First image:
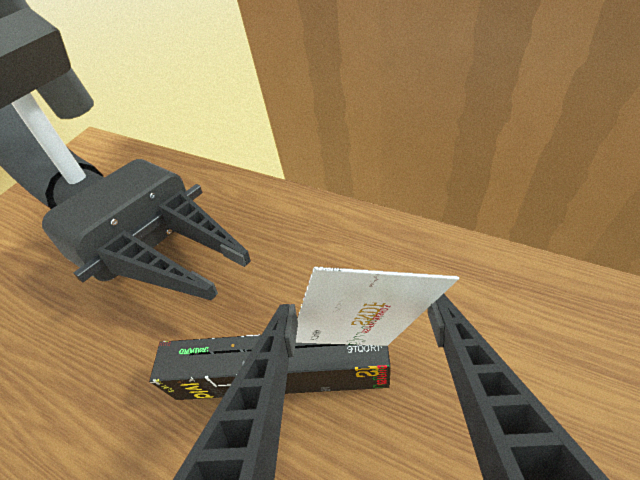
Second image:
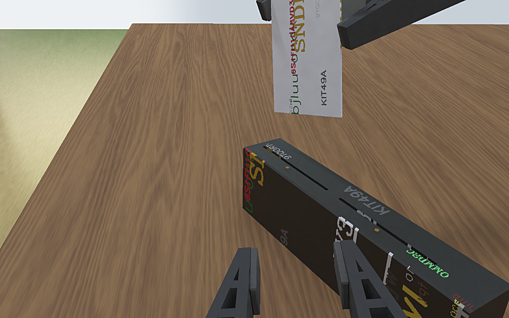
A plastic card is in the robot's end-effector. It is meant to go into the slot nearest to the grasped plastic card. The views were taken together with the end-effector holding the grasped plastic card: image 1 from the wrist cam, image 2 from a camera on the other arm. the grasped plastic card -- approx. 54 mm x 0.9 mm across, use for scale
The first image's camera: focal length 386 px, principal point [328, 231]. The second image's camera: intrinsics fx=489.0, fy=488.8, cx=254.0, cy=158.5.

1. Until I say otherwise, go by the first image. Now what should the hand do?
Tilt the plastic card's back end 15° left and 9° away from the camera, pivoting on its leading end. Shift the plastic card 3 mm left and 11 mm away from the camera. Then push it straight in.
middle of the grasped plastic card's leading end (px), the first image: [339, 343]
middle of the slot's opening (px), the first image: [333, 344]
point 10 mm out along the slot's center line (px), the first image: [332, 337]
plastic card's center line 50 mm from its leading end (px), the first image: [363, 309]
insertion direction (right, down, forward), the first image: [0.11, 0.62, 0.78]
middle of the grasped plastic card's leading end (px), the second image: [305, 114]
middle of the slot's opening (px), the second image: [293, 166]
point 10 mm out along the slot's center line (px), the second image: [294, 149]
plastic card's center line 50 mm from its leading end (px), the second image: [303, 13]
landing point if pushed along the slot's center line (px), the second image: [301, 158]
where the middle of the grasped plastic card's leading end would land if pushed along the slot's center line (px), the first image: [342, 360]
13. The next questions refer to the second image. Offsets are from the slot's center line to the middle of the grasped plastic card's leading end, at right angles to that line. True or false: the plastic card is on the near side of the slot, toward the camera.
False
